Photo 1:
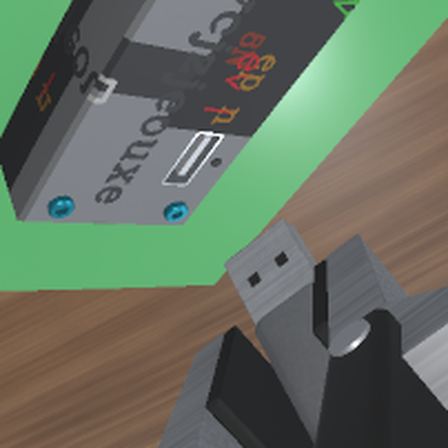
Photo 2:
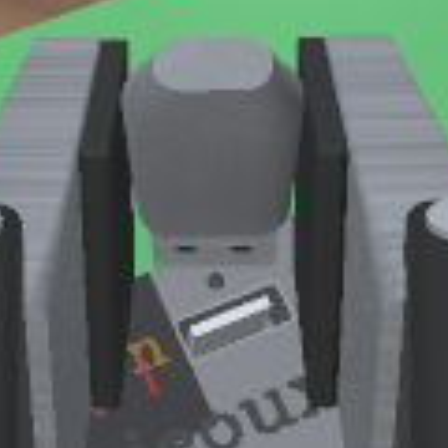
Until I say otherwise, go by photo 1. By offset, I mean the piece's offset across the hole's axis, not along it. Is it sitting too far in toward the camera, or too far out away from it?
Too far out away from it

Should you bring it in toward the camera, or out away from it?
In toward the camera

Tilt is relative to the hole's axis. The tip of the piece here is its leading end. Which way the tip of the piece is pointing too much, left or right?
It points too much to the left.

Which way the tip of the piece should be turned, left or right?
It should be turned to the right.

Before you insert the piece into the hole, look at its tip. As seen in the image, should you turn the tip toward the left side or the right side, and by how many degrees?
The right side, 2 degrees

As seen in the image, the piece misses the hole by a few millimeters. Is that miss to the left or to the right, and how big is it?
To the right, 3.5 mm

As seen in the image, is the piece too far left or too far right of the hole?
Too far right

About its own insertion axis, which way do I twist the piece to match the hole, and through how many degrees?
Counterclockwise, through 24 degrees.
